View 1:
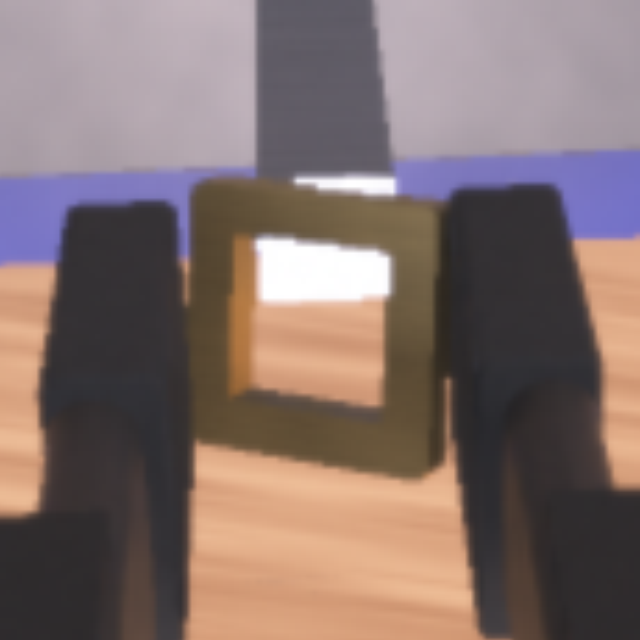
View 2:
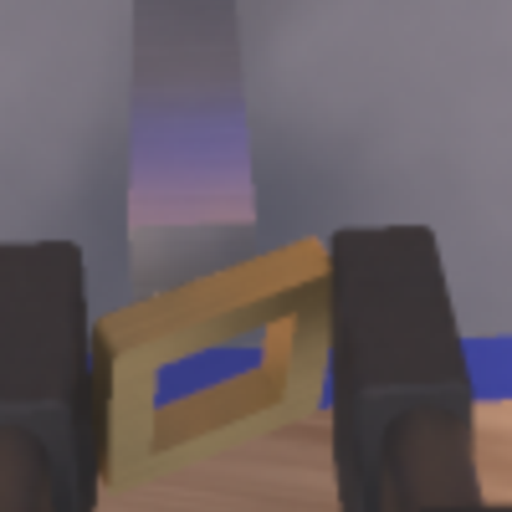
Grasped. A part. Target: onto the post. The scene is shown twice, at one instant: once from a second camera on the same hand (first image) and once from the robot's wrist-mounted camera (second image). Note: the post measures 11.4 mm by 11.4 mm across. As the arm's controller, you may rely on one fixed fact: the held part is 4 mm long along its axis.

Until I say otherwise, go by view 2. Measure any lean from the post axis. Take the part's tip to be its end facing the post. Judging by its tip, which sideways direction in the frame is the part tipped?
Left
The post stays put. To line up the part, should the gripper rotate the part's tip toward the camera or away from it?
Rotate the tip 22° away from the camera.
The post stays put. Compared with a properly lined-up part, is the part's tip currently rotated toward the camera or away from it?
The tip is rotated 22° toward the camera.
